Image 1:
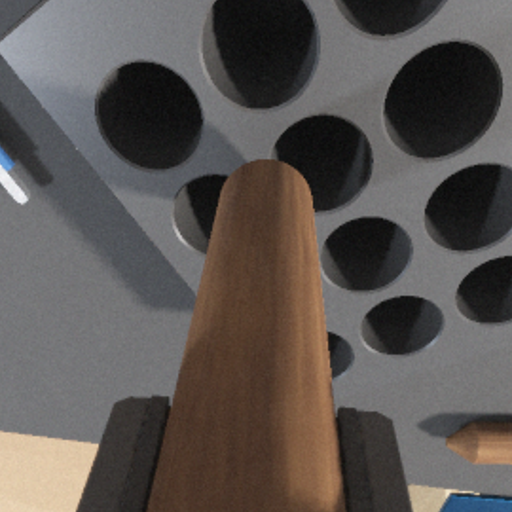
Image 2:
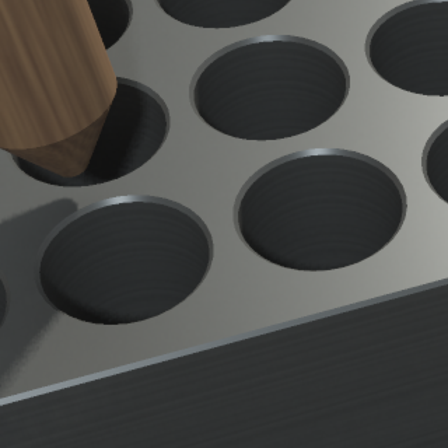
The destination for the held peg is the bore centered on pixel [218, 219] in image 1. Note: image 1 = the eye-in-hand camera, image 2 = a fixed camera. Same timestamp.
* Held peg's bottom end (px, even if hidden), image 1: (266, 187)
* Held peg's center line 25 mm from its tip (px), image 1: (263, 235)
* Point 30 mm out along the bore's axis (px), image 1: (203, 299)
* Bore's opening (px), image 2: (124, 257)
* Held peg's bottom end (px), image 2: (73, 167)
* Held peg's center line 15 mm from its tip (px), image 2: (36, 79)
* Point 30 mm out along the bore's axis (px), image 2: (82, 82)
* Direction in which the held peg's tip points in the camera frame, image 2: [0.17, 0.73, 0.66]
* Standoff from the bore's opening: 3.7 mm
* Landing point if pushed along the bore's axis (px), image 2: (78, 186)
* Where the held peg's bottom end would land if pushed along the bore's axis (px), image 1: (267, 179)
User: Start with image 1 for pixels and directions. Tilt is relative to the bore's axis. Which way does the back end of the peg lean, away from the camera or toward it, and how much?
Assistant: Toward the camera, 9 degrees.
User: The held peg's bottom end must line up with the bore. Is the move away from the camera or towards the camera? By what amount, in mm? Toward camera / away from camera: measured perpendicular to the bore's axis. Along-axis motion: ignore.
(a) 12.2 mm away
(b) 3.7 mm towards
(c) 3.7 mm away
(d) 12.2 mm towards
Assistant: a
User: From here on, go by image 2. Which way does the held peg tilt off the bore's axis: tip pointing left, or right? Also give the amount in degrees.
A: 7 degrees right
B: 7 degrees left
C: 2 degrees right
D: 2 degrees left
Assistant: A
